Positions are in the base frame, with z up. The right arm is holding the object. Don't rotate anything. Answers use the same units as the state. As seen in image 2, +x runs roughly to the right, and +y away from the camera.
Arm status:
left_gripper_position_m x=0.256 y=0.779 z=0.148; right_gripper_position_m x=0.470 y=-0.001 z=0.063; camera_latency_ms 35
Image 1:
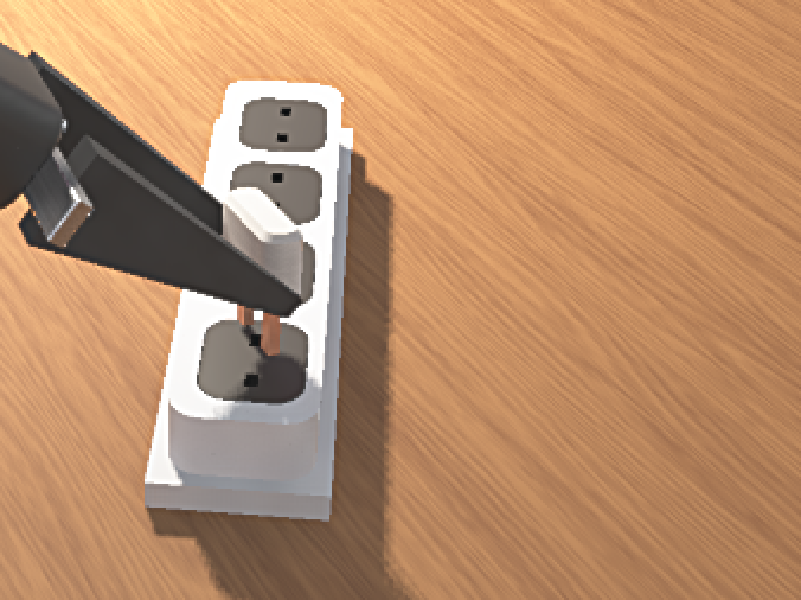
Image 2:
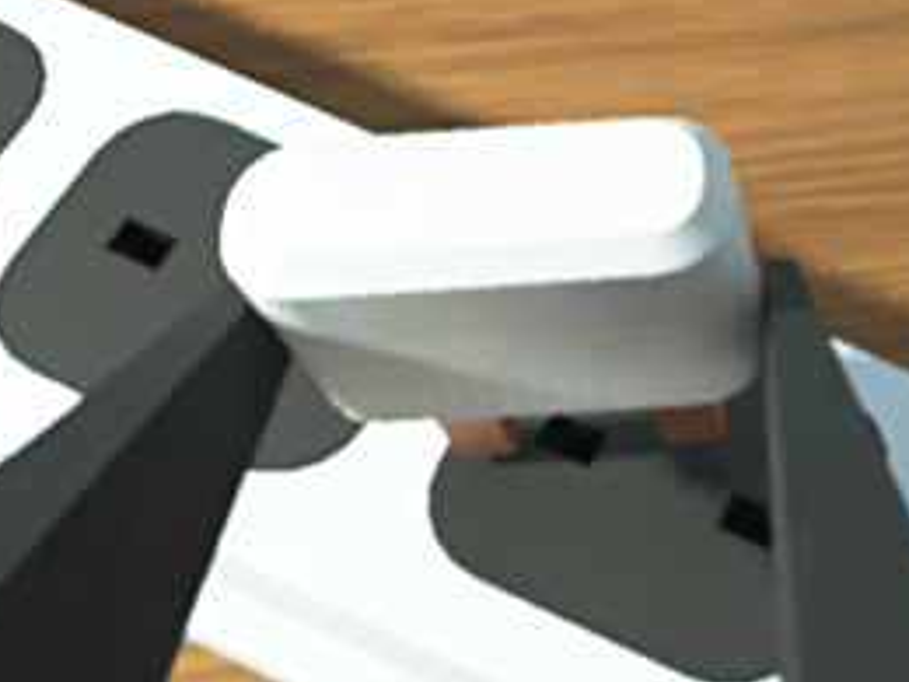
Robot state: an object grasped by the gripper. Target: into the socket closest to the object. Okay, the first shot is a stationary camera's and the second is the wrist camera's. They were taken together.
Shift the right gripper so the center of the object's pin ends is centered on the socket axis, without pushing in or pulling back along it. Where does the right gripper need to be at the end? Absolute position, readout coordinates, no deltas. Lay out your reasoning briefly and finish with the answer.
Now at x=0.470 y=-0.001 z=0.063
Move by x=0.007 y=-0.004 z=0.000
x: 0.470 + 0.007 = 0.477
y: -0.001 - 0.004 = -0.005
z: 0.063 + 0.000 = 0.063
Answer: x=0.477 y=-0.005 z=0.063
